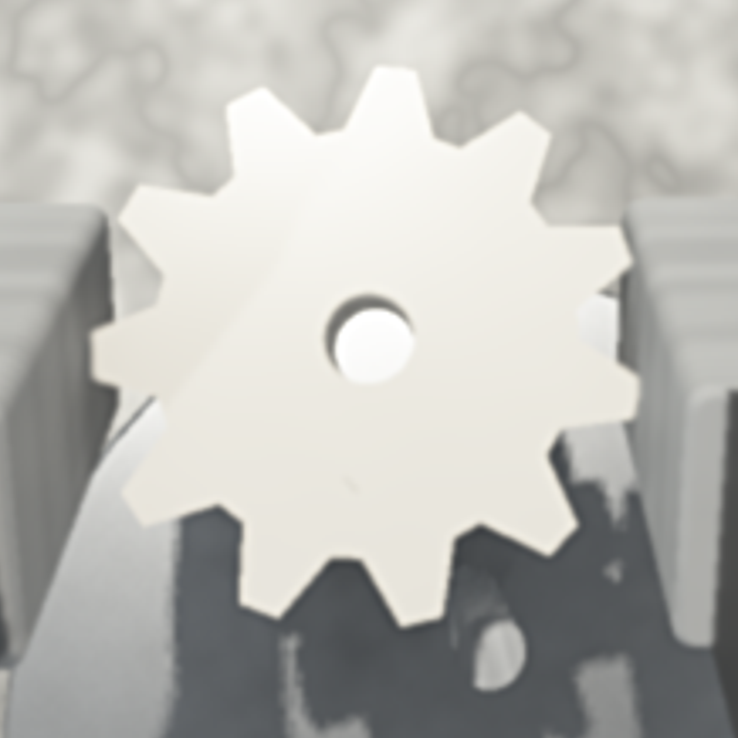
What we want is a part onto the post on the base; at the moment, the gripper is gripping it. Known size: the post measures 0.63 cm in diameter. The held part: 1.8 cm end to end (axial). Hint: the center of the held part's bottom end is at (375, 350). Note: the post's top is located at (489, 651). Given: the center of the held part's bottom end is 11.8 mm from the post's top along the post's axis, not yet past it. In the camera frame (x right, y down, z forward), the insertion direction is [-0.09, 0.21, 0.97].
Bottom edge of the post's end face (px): (489, 689)
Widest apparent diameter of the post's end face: 75 px
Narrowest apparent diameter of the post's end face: 70 px
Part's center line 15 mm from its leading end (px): (369, 339)
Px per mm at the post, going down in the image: 11.8
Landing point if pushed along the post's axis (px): (379, 356)
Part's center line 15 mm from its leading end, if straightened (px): (369, 339)
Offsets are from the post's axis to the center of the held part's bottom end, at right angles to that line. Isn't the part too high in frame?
Yes
